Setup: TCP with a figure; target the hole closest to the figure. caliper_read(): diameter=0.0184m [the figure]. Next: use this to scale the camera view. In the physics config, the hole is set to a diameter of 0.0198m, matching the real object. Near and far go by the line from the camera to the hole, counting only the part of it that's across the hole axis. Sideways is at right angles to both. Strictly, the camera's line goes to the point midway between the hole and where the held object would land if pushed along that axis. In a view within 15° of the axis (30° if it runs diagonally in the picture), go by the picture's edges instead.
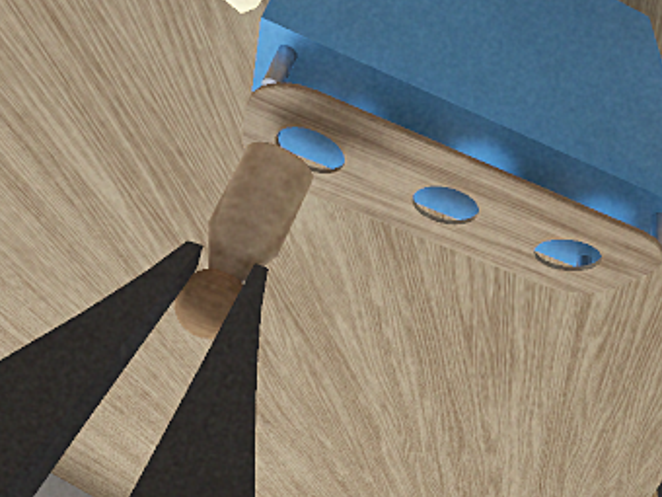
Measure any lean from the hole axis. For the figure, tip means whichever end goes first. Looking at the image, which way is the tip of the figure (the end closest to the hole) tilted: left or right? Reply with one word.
right
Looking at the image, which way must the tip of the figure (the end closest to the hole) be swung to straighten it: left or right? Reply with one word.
left
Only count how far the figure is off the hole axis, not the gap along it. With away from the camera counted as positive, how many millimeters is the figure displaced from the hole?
-3.9 mm
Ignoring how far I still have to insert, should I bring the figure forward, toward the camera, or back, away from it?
I should bring it back.
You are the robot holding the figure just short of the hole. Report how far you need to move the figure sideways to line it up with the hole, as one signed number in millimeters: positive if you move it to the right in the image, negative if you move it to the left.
+5.9 mm
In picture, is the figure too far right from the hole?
No
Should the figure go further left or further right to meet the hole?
right
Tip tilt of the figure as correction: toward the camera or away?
As correction, the tip should be tilted 6.4° away from the camera.
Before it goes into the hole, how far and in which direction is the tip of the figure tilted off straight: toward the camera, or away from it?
6.4° toward the camera
